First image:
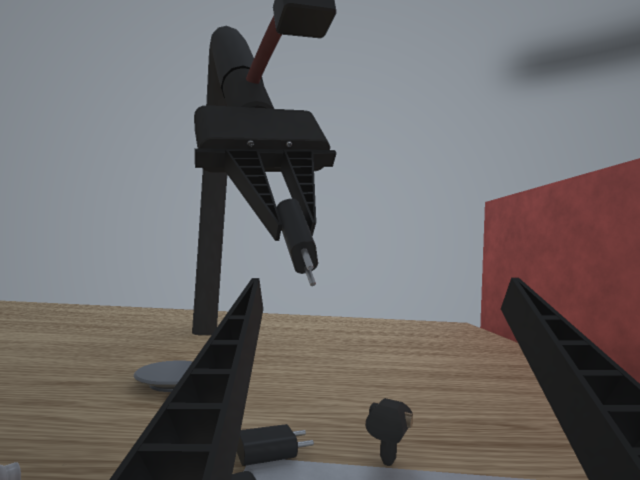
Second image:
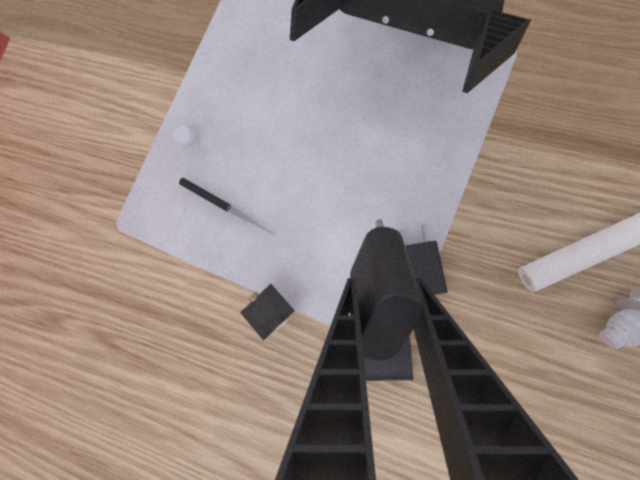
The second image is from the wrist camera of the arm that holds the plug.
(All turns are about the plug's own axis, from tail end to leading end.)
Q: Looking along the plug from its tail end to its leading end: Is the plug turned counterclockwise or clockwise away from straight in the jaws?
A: Clockwise
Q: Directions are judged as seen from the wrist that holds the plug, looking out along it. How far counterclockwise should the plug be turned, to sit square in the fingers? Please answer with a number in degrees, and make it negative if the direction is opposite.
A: 17
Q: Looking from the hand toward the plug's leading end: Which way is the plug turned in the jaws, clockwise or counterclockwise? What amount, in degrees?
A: Clockwise, 17 degrees
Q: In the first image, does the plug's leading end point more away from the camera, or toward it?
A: Toward
